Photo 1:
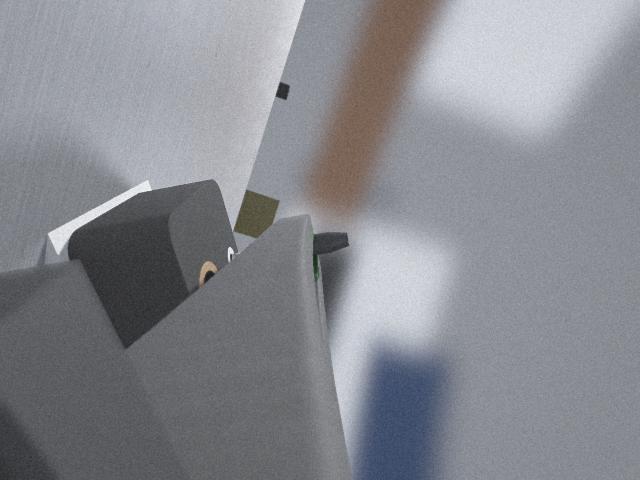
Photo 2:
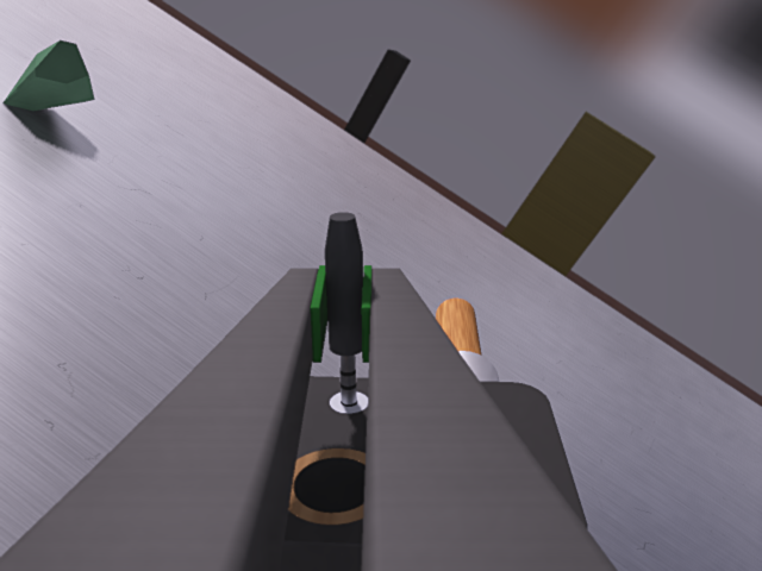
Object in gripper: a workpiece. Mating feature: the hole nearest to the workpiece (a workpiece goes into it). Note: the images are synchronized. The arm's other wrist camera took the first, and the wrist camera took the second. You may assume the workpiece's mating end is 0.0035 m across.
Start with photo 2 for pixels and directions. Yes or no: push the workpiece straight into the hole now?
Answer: Yes. It's lined up and straight, so push it straight in.
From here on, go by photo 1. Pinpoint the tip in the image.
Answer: [232, 258]
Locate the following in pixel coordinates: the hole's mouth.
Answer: [231, 258]
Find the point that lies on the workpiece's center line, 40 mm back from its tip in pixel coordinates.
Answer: [339, 240]
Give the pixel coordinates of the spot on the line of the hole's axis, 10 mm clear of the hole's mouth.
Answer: [258, 254]
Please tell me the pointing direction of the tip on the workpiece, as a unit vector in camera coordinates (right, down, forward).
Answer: [-0.98, 0.16, 0.09]
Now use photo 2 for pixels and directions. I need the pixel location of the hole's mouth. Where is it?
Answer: [349, 402]
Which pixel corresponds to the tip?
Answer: [349, 401]
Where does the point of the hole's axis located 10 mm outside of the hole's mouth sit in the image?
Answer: [348, 362]
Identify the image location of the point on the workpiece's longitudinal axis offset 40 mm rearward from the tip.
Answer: [342, 231]
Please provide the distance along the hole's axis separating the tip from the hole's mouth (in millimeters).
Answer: 0.2 mm
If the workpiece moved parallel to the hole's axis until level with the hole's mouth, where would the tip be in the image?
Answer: [349, 402]
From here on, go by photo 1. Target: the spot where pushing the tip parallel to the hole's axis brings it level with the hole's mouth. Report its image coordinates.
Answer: [231, 258]
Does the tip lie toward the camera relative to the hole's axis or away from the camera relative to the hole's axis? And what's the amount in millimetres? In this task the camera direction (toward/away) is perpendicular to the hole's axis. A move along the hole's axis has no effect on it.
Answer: Toward, 0.1 mm
